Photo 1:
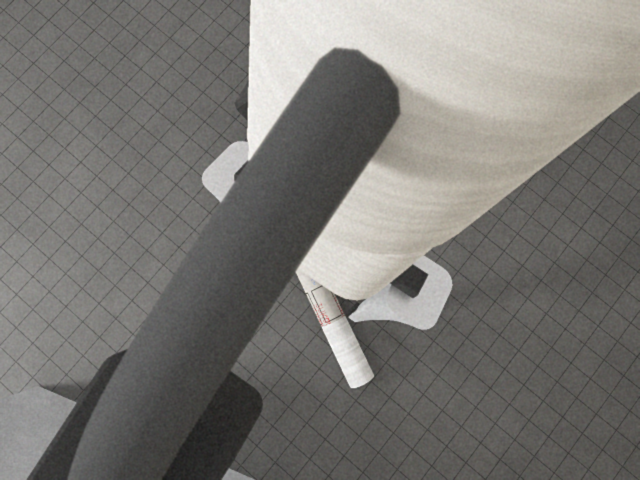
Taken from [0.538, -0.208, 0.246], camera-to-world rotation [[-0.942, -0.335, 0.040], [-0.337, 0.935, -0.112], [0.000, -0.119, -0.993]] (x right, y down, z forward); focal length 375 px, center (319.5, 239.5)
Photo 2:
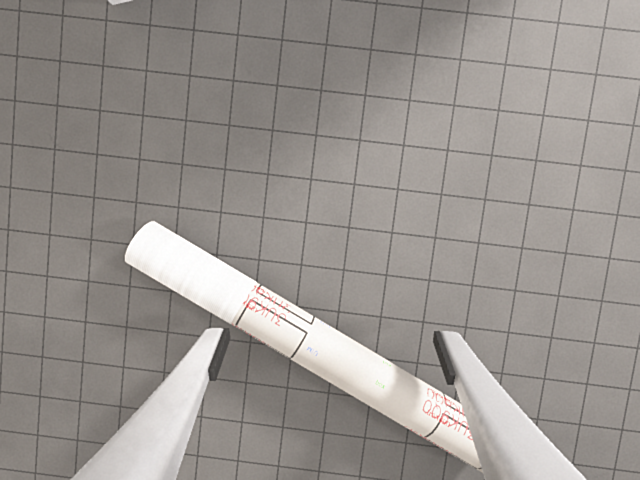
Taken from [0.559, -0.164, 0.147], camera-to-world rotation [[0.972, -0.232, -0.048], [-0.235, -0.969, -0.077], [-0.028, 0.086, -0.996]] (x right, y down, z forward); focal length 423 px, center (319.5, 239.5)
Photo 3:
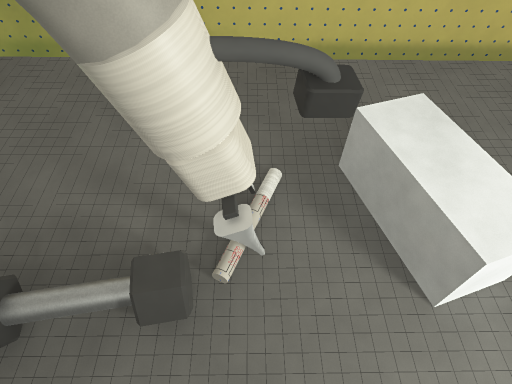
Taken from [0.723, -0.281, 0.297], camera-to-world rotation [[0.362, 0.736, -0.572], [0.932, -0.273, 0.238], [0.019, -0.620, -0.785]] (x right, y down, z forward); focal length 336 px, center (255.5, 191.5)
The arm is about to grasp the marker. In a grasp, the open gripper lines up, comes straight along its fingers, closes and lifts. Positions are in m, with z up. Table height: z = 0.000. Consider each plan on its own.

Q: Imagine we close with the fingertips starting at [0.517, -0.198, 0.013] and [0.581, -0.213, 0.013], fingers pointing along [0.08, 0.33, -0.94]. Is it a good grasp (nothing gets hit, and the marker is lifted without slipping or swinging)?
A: No.

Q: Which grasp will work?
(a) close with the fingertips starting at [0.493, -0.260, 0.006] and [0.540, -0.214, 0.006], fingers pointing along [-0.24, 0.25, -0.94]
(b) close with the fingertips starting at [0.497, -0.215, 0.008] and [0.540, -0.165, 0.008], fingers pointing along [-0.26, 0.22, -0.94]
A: (b)

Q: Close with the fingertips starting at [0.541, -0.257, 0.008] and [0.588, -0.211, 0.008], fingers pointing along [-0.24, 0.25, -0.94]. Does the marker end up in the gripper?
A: Yes

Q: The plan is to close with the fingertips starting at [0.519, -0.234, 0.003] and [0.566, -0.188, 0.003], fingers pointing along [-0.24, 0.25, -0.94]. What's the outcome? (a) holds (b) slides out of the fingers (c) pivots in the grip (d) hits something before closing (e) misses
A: a

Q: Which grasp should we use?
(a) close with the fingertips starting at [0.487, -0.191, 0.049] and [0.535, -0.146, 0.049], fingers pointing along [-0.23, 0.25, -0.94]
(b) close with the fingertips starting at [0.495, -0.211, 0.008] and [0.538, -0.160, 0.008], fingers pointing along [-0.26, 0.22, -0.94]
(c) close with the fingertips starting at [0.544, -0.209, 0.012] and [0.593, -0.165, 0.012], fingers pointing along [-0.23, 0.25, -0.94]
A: (b)
